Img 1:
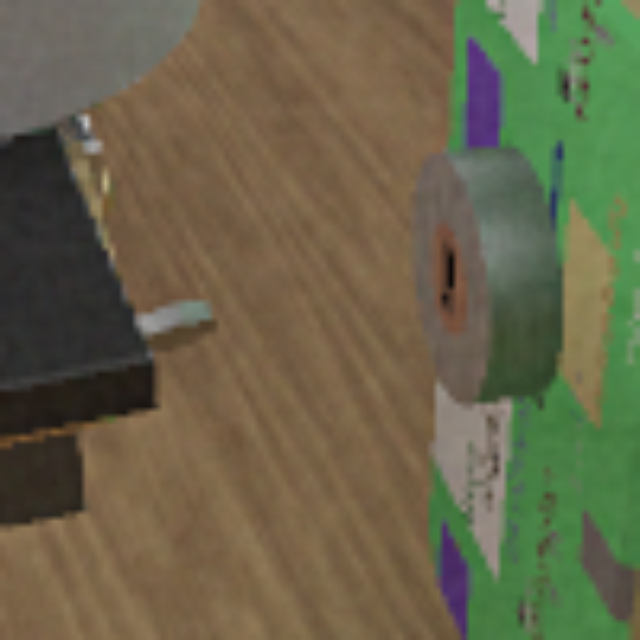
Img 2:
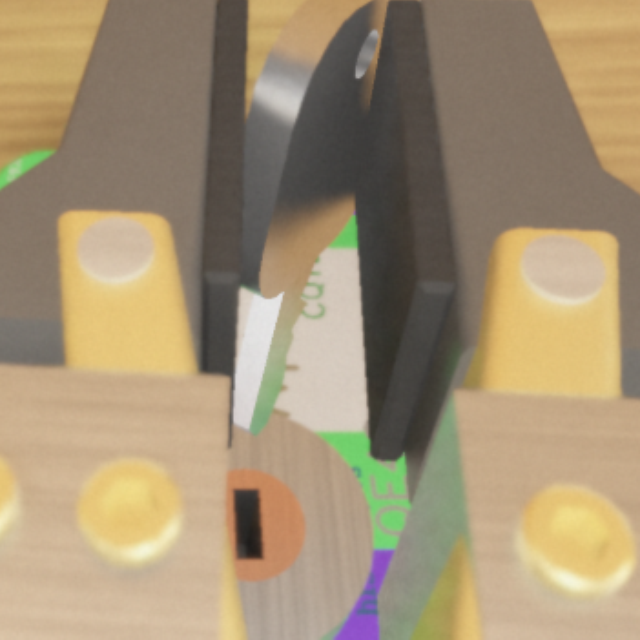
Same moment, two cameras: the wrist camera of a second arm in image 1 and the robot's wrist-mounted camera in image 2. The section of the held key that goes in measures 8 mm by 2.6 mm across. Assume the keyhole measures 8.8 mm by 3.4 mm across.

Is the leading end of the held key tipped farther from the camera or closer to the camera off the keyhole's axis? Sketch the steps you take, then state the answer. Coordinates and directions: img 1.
If it were straight, the held key would be seen about 79° from end-on
It's seen about 97° from end-on
Its rear end leans 97 - 79 = 18° farther from the camera, so its leading end points closer to the camera
Answer: Closer
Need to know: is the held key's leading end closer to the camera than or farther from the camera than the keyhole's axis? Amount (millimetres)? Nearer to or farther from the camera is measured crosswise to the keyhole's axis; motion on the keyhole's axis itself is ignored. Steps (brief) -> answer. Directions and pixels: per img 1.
Img 1: leading end at (212, 314), keyhole at (449, 279)
Img 2: leading end at (250, 424), keyhole at (248, 523)
Let g be the gap along the axis, d the offset away from img 1's camera, and s the offset downward in img 1
s ≈ 0.7 mm
In img 1 it looks 27.7 mm out along the axis: 0.96 g + 0.28 d = 27.7
In img 2 it looks -2.1 mm across the axis (right is positive): 0.66 d - 0.75 s = -2.1
Solving: g = 29.6 mm, d = -2.4 mm
Answer: 2.4 mm closer
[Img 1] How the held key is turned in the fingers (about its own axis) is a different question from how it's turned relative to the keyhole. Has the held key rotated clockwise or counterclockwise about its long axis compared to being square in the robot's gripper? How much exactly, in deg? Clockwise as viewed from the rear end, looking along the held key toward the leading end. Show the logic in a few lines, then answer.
Across its leading end, its midline runs from (209, 304) to (215, 324)
Square in the fingers, that would run from (211, 307) to (214, 321)
So it's rolled about 27° clockwise
Answer: 27° clockwise
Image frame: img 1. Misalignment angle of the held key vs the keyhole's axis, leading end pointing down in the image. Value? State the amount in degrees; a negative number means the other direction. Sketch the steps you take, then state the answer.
Leading end at (212, 314)
10 mm back along its center line: (133, 345)
If it were straight, that would be at (128, 324)
The difference has a component of 20.8 px down in the image
At about 8.62 px/mm, that's 20.8 / 8.62 = 2.4 mm
Its rear end leans asin(2.4 / 10) = 14° that way, so its leading end points up in the image
Answer: -14
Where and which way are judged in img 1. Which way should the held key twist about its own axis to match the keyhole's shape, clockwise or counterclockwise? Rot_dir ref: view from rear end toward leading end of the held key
Counterclockwise
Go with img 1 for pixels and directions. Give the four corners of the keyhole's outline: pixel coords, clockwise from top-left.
(446, 241), (455, 254), (451, 318), (443, 303)
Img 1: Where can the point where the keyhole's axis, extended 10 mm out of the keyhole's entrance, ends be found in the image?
(369, 289)
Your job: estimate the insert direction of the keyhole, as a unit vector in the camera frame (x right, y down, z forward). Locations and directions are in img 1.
[0.97, -0.12, 0.20]
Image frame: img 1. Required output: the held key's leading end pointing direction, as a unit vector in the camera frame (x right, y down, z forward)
[0.93, -0.36, -0.10]
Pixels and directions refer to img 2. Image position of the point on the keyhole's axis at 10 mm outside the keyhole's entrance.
(255, 492)
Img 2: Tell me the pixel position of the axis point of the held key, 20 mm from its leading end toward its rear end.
(291, 259)
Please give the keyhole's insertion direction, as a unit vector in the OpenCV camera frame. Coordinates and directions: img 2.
[0.00, 0.60, 0.80]
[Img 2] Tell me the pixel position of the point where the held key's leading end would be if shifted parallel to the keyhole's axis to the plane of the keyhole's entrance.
(228, 529)
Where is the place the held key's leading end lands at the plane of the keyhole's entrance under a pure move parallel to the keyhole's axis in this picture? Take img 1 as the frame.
(455, 284)
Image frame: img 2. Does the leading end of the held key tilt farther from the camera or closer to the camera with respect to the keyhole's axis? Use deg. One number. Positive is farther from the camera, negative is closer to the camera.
-23
